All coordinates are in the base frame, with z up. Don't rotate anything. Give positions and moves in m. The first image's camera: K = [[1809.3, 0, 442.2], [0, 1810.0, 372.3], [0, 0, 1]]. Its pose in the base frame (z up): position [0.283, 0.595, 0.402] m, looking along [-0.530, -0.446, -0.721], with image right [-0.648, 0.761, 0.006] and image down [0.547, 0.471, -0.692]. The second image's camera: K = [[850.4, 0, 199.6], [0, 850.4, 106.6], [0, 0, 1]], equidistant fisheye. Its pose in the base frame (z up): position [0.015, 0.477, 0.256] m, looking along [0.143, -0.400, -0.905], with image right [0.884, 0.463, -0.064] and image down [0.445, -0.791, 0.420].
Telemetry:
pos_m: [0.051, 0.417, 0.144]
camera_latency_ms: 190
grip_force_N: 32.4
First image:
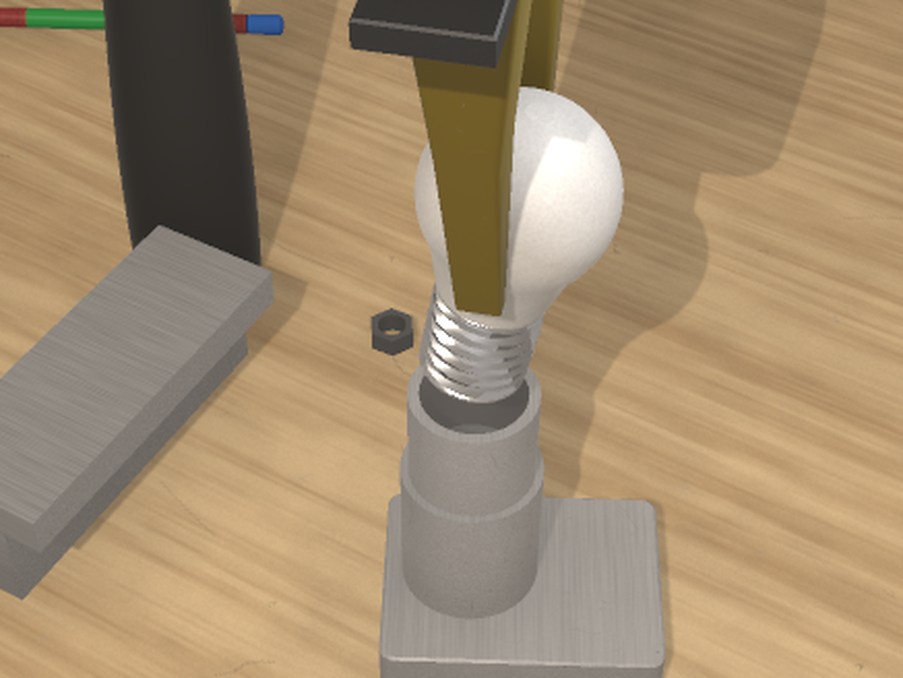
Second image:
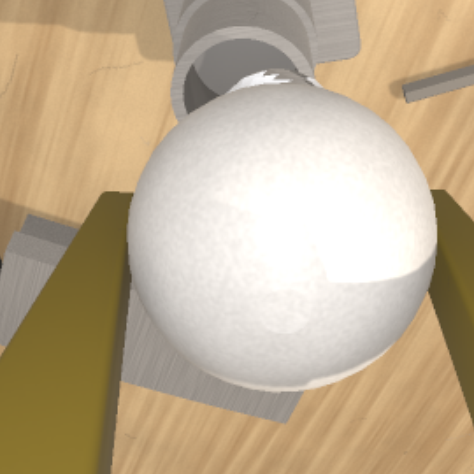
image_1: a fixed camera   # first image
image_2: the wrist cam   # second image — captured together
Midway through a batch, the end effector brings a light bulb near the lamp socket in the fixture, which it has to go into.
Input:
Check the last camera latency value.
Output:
190 ms
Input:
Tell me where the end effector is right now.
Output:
[0.051, 0.417, 0.144]
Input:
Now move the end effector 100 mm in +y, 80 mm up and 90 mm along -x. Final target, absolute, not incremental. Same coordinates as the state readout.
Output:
[-0.039, 0.517, 0.224]
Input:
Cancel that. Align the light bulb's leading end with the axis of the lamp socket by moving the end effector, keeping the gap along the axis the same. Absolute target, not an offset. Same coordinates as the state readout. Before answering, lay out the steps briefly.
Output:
Now at [0.051, 0.417, 0.144]
Move by [-0.006, -0.004, 0.000]
x: 0.051 - 0.006 = 0.045
y: 0.417 - 0.004 = 0.413
z: 0.144 + 0.000 = 0.144
Answer: [0.045, 0.413, 0.144]
